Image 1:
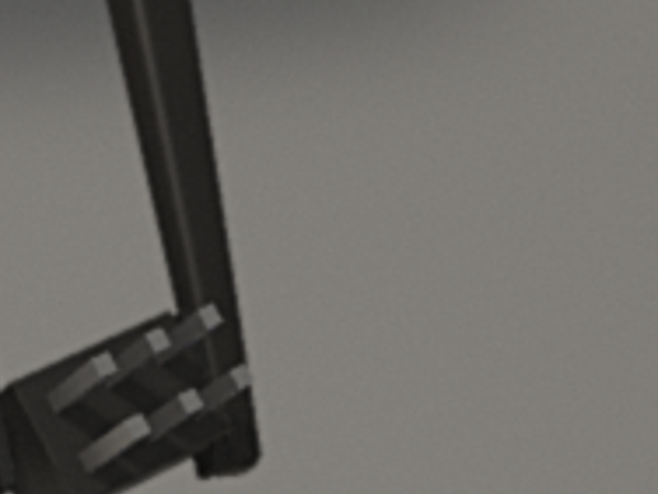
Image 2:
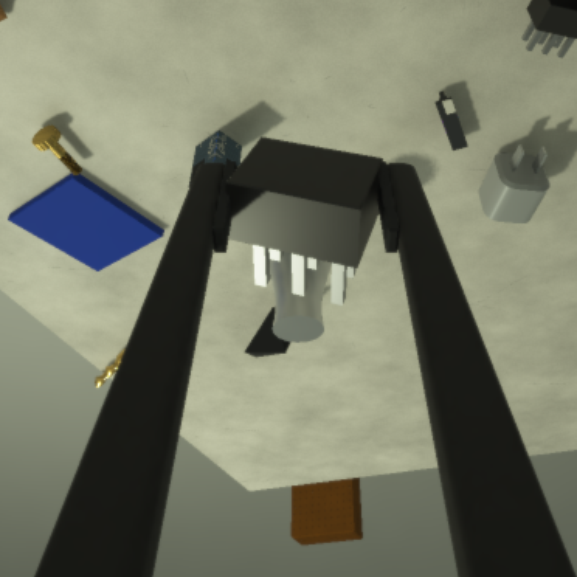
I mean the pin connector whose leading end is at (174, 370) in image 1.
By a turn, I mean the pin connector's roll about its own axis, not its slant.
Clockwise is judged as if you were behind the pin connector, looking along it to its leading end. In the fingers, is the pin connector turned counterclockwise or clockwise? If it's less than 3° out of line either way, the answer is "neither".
clockwise
